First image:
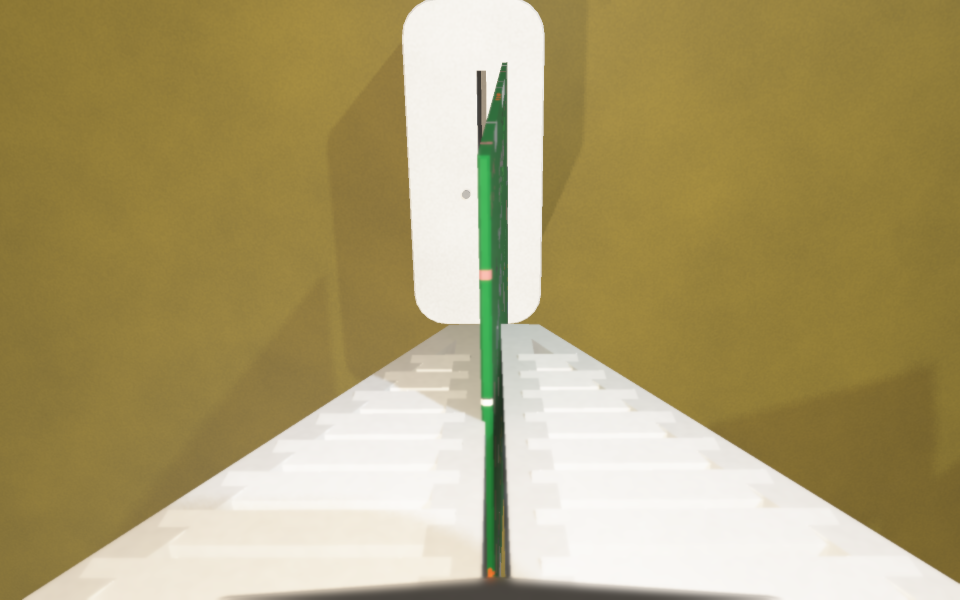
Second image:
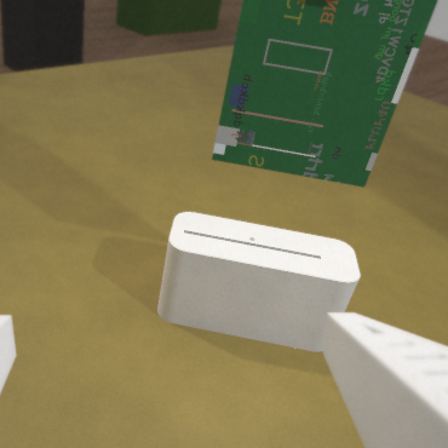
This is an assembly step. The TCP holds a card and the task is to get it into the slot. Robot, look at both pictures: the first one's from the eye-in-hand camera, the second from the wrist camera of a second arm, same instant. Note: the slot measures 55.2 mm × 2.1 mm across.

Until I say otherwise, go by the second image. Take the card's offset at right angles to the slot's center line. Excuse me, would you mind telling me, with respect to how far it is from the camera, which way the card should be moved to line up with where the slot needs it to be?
Farther from the camera

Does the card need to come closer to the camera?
No.

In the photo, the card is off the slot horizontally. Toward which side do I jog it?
The left side
